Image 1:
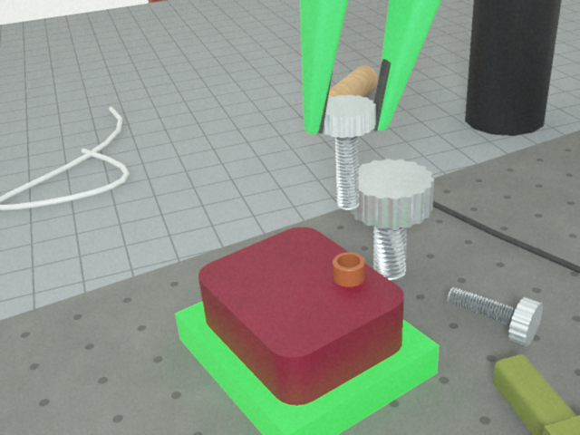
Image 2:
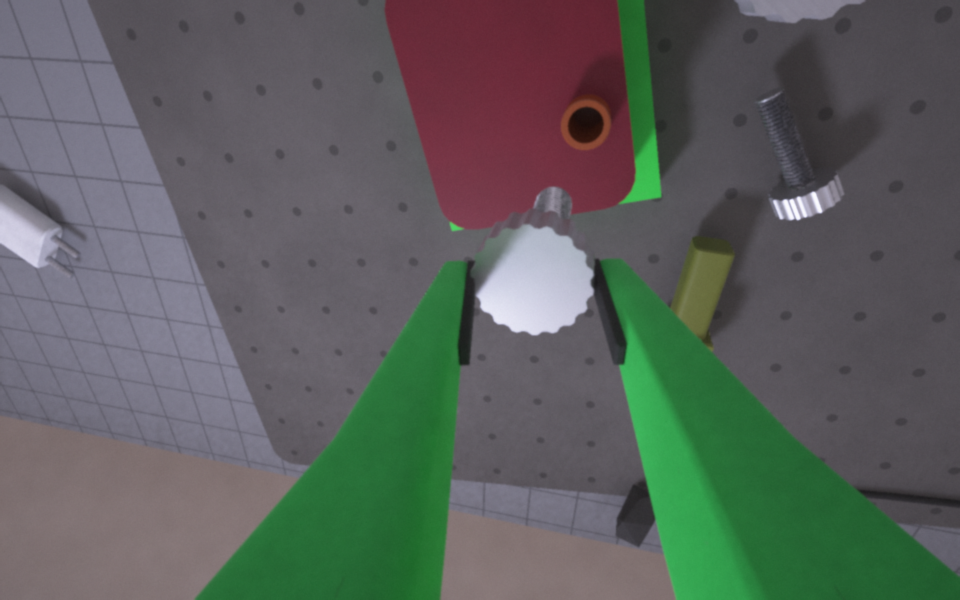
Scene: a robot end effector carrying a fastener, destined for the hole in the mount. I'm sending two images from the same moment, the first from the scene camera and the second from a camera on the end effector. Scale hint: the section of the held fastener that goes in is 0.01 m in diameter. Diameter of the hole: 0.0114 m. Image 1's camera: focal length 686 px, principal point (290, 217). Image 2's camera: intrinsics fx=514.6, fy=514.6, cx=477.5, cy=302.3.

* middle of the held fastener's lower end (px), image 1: (348, 204)
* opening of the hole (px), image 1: (348, 260)
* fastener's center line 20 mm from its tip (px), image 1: (347, 164)
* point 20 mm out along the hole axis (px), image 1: (348, 226)
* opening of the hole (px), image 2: (585, 125)
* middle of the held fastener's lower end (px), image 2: (553, 203)
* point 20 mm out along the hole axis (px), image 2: (582, 139)
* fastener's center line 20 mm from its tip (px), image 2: (545, 231)
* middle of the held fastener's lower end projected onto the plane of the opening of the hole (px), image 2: (565, 164)
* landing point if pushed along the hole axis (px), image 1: (349, 277)
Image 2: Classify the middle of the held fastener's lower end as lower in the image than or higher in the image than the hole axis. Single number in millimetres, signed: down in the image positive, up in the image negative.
13
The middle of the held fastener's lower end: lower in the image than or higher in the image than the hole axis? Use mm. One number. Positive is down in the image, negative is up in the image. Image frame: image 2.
13
